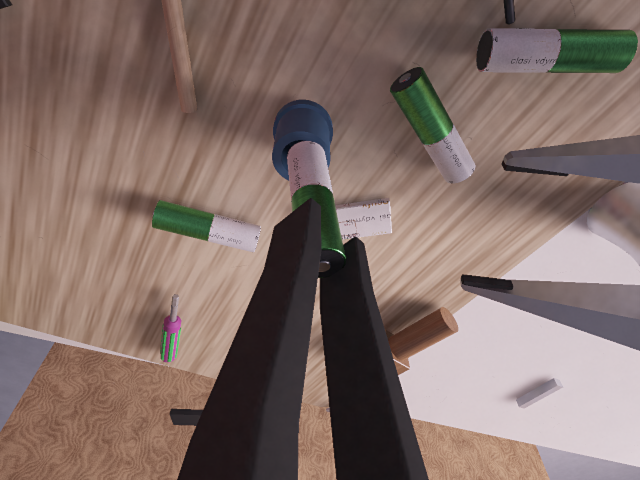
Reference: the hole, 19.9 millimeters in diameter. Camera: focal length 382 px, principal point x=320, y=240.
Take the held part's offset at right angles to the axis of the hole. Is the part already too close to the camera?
Yes

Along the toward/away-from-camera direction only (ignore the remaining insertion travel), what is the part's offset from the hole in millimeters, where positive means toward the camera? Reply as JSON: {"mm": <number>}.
{"mm": 2.9}

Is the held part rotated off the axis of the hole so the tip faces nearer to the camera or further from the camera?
nearer

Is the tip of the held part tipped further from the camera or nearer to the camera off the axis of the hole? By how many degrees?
nearer, 8°

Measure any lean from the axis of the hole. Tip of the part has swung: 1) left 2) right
1

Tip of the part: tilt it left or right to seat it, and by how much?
Right by 7°

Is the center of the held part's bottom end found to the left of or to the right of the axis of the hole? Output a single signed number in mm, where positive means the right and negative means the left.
2.3

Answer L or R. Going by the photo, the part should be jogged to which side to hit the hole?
L
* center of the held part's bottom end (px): x=306, y=156
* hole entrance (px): x=301, y=158
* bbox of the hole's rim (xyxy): [281, 140, 321, 176]
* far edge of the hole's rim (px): x=300, y=176
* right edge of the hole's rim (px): x=321, y=160
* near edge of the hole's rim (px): x=302, y=140
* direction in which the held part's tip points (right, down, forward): [-0.11, -0.75, 0.65]
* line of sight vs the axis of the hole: 29°
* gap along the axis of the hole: 2.8 mm
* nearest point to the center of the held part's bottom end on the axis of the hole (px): x=301, y=161
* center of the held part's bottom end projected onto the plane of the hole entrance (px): x=306, y=153
